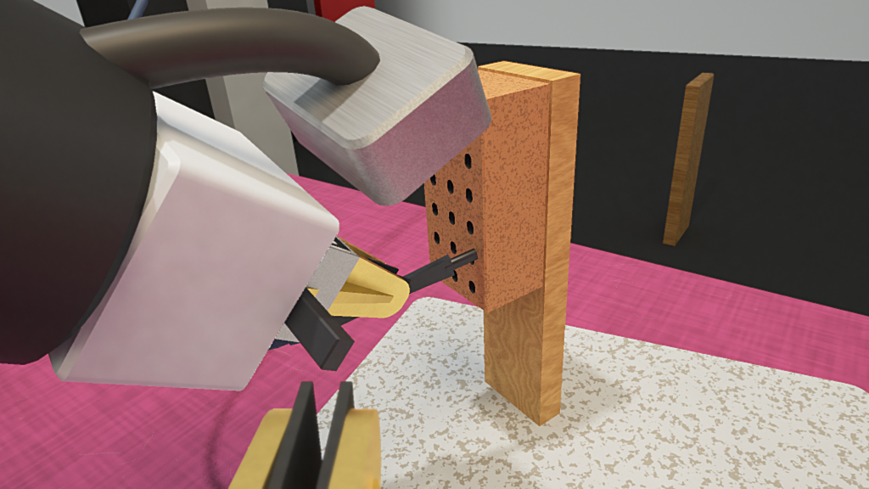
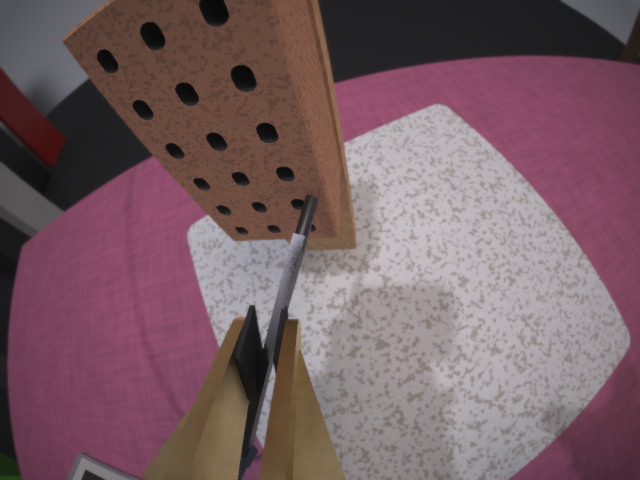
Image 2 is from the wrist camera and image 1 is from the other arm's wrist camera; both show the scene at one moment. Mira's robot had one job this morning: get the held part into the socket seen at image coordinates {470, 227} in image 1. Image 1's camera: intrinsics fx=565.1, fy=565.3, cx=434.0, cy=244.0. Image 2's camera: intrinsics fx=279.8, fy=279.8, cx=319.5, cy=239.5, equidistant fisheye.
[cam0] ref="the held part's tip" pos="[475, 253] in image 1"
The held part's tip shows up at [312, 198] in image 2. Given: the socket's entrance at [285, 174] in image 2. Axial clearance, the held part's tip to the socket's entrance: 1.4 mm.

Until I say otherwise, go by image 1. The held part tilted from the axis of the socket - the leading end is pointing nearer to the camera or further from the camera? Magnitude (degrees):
nearer, 20 degrees

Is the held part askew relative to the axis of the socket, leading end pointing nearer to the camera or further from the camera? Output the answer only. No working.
nearer

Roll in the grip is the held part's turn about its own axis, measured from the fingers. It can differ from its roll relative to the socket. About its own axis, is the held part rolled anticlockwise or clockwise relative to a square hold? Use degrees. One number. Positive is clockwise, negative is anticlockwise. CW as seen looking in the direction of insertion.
-2

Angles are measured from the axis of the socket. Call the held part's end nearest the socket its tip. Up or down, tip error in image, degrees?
Up 3°

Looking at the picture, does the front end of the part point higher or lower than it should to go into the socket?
higher

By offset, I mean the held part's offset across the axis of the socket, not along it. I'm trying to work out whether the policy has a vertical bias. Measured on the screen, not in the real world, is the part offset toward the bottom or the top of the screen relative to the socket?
Bottom

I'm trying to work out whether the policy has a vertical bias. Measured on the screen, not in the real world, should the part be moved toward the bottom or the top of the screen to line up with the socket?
Top
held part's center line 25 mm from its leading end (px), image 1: [418, 279]
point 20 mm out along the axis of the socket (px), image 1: [428, 243]
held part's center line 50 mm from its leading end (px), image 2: [261, 382]
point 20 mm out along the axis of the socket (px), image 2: [275, 250]
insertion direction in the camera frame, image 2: [0.05, -0.90, 0.43]
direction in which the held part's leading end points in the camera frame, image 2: [0.26, -0.95, 0.15]
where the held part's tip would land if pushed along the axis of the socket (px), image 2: [312, 194]
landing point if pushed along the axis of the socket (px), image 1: [478, 252]

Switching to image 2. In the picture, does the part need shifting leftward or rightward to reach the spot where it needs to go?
It needs shifting leftward.

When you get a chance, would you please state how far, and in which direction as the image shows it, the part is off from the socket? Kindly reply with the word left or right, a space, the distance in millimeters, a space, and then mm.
right 7.4 mm

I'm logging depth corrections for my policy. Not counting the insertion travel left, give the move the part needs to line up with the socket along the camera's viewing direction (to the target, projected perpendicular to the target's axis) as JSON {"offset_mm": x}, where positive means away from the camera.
{"offset_mm": -7.2}

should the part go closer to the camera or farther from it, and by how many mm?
closer to the camera, 7.2 mm
